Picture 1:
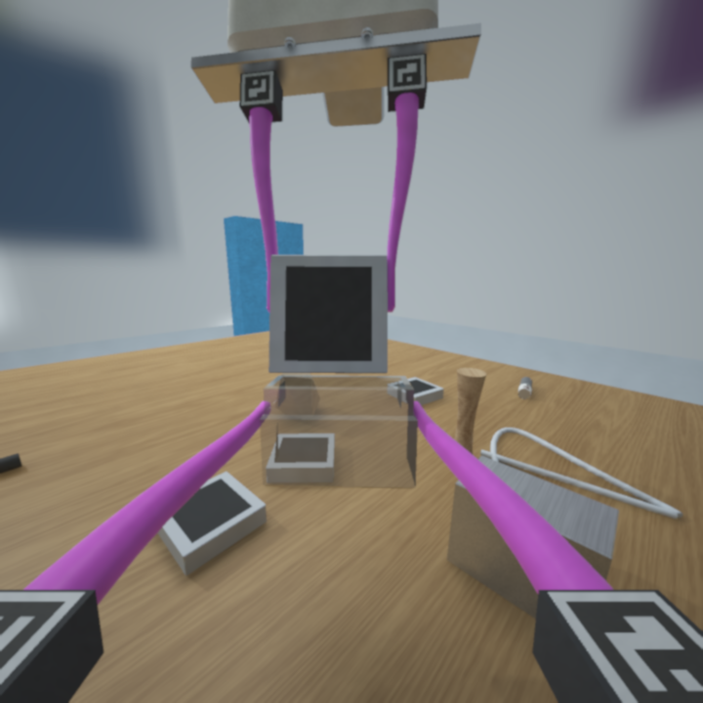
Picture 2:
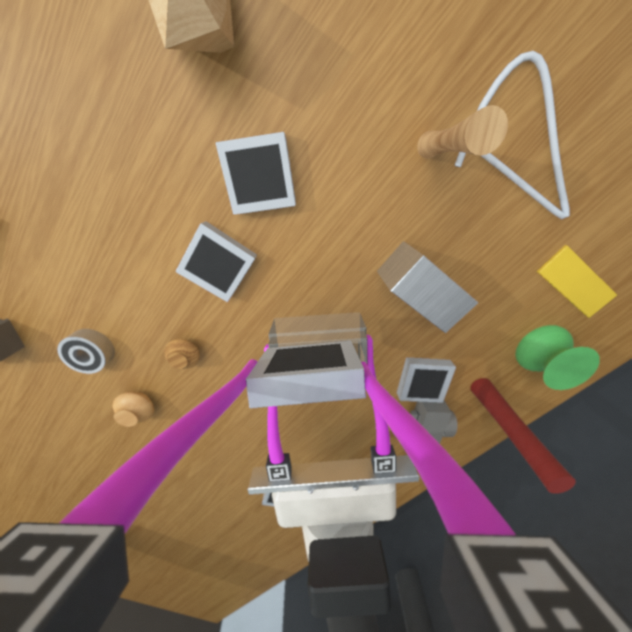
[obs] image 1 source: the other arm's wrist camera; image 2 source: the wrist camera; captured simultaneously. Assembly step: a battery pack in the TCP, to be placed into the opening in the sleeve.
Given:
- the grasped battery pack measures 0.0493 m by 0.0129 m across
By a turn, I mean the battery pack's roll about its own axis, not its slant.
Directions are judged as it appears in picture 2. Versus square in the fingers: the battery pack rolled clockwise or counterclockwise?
counterclockwise
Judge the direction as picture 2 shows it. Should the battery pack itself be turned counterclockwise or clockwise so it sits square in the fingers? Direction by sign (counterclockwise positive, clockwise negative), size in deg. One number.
-7
